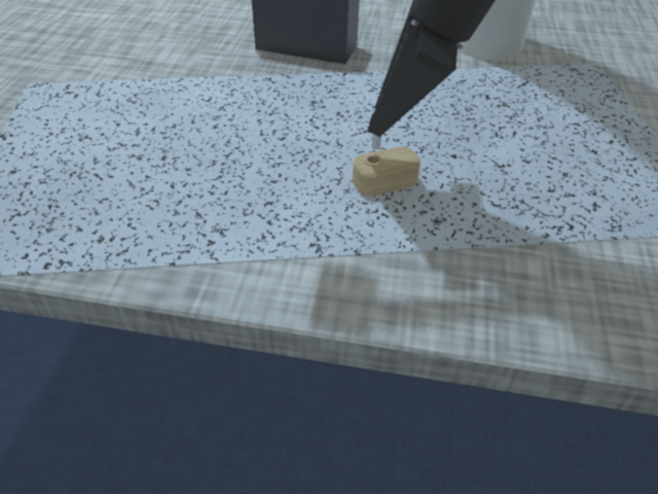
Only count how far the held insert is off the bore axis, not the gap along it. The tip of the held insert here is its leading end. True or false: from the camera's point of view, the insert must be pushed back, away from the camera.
False

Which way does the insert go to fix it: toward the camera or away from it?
Toward the camera, 6.1 mm.

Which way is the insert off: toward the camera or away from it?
Away from the camera, 6.1 mm.

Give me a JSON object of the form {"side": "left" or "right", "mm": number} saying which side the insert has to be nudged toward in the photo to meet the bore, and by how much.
{"side": "left", "mm": 1.3}

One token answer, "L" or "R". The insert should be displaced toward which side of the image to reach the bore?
L

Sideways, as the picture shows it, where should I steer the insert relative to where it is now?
Further left
